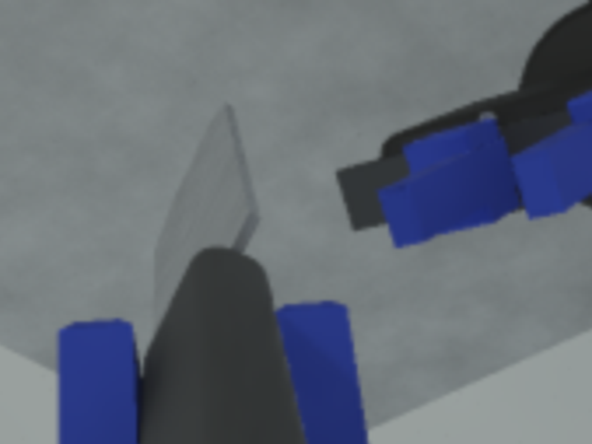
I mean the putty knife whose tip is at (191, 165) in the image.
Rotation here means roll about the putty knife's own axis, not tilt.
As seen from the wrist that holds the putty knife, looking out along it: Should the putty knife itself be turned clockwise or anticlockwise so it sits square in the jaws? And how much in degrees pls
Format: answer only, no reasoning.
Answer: anticlockwise, 28.9 degrees
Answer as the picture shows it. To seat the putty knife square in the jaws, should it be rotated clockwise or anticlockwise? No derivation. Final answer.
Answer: anticlockwise
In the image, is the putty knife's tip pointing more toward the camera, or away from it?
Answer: away
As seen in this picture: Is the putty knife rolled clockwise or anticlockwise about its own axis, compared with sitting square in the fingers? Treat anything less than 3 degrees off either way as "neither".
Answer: clockwise
